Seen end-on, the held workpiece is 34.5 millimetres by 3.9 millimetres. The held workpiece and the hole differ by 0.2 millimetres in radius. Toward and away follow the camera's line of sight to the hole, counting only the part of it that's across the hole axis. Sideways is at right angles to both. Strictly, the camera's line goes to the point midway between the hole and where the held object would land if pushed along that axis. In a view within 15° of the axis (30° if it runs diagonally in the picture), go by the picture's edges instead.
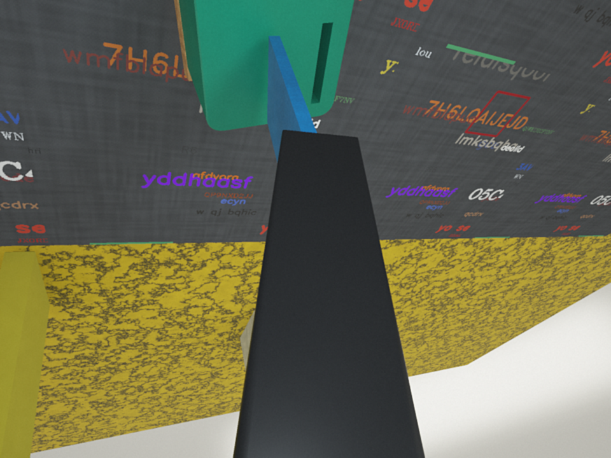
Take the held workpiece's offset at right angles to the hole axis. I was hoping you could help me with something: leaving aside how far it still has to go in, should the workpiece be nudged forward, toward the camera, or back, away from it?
back
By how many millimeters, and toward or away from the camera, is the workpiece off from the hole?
11 mm toward the camera.
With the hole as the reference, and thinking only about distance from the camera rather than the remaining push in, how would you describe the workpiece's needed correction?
Further from the camera
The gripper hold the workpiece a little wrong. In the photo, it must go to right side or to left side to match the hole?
Right side
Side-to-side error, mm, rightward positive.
-19 mm
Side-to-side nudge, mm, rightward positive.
19 mm
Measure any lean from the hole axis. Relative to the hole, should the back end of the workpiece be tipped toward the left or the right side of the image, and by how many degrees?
Toward the right side, 5 degrees
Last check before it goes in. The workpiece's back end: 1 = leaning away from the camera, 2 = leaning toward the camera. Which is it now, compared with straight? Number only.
2
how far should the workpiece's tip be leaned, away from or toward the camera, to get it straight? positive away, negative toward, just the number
-10°
